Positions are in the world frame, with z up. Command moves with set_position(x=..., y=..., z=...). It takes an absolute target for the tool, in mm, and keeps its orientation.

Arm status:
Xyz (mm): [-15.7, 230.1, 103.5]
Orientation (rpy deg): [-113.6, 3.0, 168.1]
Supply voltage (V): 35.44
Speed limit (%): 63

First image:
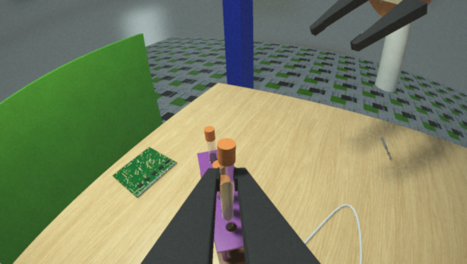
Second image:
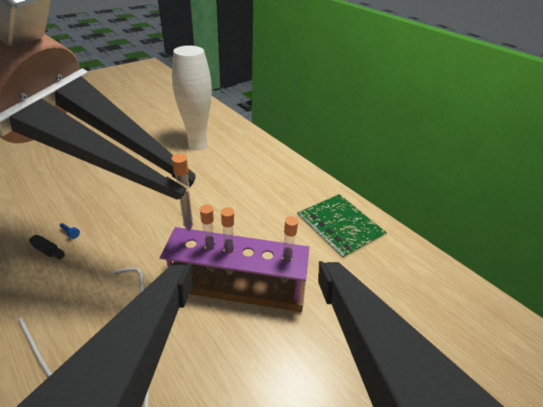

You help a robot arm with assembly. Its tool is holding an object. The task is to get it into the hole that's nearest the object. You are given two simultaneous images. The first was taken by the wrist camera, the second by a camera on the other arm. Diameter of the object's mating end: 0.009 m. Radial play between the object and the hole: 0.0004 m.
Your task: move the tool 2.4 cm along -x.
set_position(x=-39.7, y=230.1, z=103.5)
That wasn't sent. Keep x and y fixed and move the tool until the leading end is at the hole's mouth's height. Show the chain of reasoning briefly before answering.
Now at [-15.7, 230.1, 103.5]
Move by [0.0, 0.0, -13.3]
x: -15.7 + 0.0 = -15.7
y: 230.1 + 0.0 = 230.1
z: 103.5 - 13.3 = 90.2
So: set_position(x=-15.7, y=230.1, z=90.2)
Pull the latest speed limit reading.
63%
